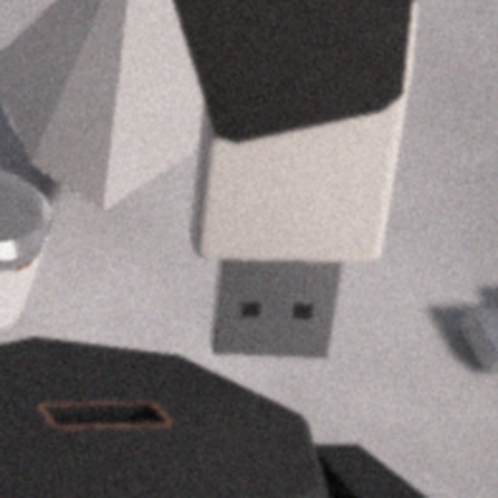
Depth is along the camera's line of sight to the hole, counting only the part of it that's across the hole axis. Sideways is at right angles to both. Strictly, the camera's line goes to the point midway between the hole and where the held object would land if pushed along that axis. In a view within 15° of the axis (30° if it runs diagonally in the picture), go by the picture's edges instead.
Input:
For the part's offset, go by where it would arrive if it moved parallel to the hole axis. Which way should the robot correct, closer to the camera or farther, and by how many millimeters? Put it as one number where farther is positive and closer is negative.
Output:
-18.5 mm

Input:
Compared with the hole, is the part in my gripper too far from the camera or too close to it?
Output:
It's too far from the camera.

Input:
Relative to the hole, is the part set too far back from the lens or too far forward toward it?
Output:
Too far back from the lens, 18.5 mm.

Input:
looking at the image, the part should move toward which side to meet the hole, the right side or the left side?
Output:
the left side

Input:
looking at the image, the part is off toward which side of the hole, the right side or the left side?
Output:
the right side

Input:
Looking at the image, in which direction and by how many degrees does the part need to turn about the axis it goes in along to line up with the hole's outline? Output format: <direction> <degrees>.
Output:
counterclockwise 20

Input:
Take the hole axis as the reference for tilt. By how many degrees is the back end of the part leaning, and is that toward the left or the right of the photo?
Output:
5°, toward the left.
